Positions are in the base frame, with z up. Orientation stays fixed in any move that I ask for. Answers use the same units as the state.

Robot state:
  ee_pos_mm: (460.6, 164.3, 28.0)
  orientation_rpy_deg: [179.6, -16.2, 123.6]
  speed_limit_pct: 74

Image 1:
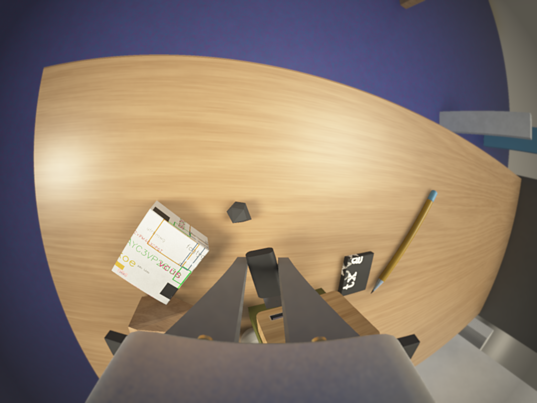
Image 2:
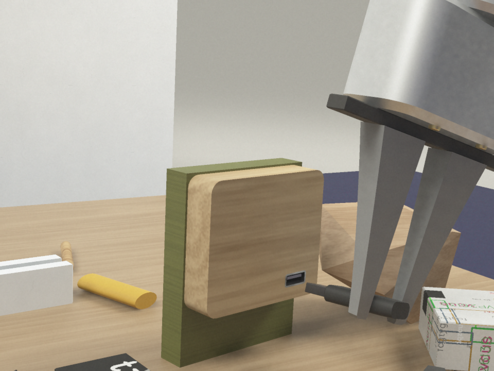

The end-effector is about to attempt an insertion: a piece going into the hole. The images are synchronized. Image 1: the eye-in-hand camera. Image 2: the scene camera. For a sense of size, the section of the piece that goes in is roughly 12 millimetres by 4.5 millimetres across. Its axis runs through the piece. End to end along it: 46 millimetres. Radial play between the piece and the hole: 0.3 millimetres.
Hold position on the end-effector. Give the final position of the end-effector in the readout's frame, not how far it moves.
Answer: (460.6, 164.3, 28.0)
